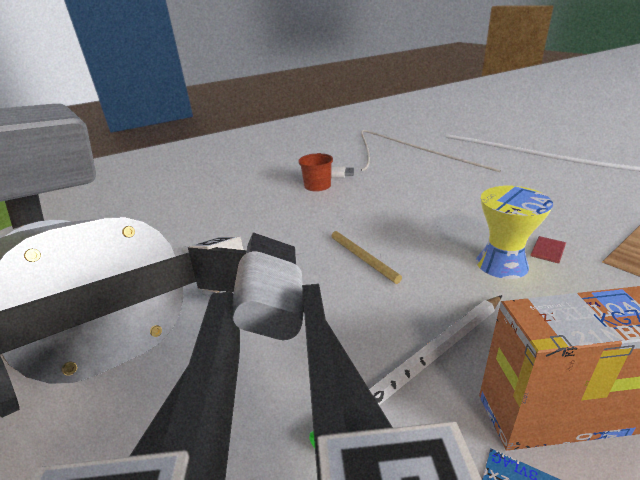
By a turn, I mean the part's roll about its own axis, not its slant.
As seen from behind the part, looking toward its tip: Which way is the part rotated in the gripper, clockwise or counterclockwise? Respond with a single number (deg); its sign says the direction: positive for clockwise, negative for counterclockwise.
+27
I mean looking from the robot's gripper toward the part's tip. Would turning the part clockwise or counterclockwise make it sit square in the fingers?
counterclockwise
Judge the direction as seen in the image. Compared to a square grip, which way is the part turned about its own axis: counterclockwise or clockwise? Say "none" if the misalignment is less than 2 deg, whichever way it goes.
clockwise
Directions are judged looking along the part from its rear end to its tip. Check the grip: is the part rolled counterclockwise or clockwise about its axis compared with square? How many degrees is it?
clockwise, 27 deg
